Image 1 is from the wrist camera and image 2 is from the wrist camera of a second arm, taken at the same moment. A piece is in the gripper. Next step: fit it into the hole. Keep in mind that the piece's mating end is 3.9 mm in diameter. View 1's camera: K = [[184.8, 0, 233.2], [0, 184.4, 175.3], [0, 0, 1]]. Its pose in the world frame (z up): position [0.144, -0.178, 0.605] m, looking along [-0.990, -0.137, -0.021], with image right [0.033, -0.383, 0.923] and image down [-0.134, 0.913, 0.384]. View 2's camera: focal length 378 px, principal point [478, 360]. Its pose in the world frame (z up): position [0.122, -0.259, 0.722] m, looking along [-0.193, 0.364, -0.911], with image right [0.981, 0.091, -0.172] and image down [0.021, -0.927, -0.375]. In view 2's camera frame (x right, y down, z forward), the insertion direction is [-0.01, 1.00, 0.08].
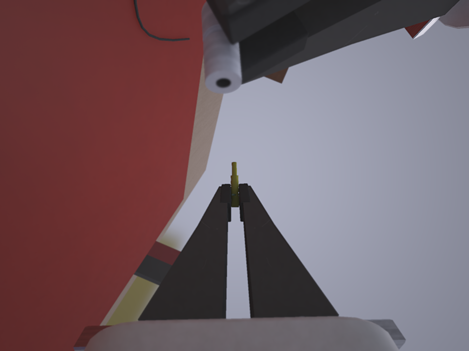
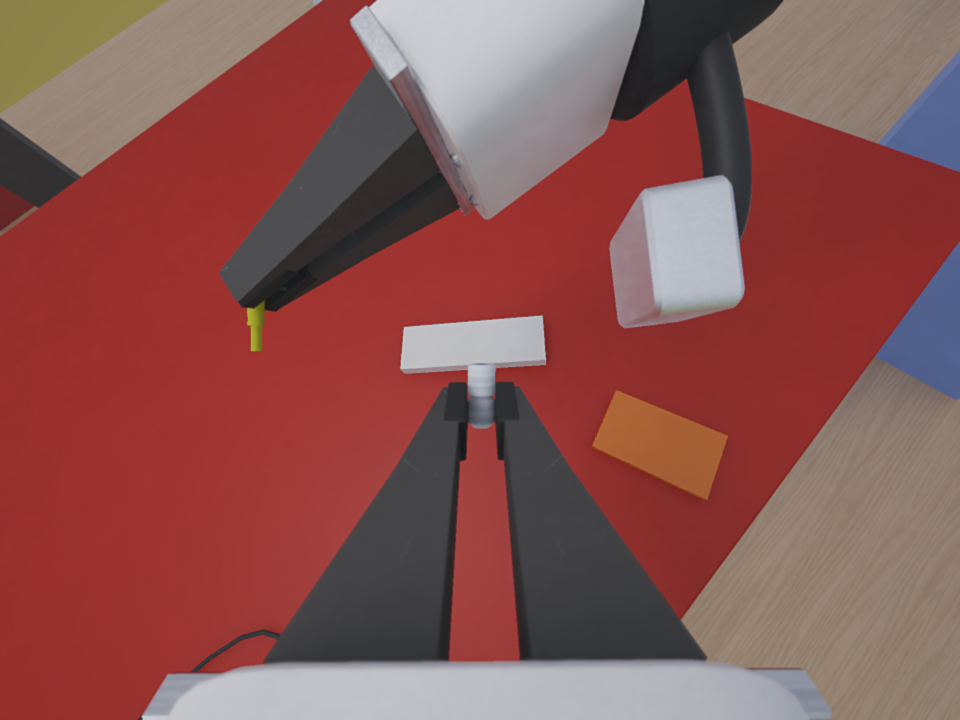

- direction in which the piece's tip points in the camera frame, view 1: [-0.03, -0.99, 0.13]
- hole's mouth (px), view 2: [481, 364]
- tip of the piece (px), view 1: [234, 162]
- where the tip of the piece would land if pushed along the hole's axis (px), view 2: [256, 360]
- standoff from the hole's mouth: 4 mm
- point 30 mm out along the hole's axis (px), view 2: [482, 283]

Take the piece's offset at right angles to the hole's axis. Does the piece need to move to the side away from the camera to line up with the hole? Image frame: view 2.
No

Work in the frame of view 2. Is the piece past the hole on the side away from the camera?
Yes
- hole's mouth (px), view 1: [223, 83]
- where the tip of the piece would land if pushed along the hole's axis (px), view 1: [233, 157]

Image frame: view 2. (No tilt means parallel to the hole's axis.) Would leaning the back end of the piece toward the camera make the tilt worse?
No

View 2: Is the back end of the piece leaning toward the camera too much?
No
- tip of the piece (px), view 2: [256, 351]

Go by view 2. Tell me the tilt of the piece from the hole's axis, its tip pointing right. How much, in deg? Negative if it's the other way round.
-1

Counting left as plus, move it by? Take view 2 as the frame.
-85 mm

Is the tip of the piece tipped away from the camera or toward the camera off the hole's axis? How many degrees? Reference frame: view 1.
0 degrees

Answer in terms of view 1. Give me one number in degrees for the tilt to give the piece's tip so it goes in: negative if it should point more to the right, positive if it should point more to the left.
+3°

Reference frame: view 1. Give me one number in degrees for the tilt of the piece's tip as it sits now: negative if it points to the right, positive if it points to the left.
-3°
